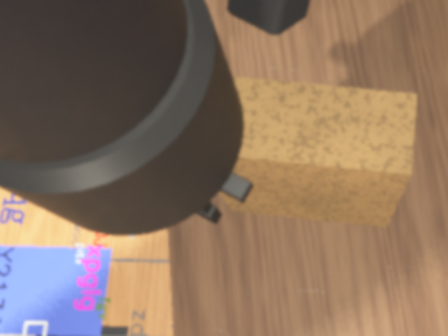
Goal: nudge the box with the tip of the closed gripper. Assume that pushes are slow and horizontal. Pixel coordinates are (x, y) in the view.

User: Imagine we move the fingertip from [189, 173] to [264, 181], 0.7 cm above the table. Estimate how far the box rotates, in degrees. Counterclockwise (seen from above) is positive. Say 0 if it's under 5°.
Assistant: 0
